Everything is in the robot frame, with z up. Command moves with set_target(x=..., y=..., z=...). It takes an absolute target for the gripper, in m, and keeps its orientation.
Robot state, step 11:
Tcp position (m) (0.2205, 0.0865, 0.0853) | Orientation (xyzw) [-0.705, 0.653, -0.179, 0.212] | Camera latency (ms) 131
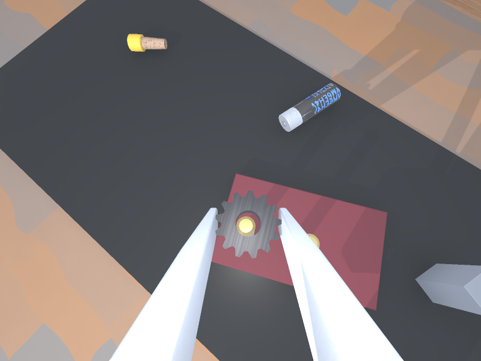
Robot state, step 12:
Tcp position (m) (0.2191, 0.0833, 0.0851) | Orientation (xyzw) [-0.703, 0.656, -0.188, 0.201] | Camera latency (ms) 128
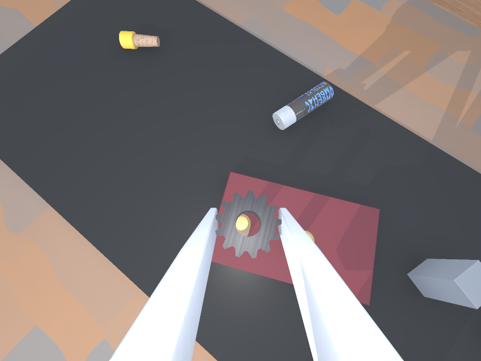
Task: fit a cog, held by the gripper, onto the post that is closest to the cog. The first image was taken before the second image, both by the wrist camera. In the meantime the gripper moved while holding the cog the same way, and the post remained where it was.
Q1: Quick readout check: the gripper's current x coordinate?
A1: 0.2191 m
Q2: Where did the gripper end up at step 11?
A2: (0.2205, 0.0865, 0.0853)
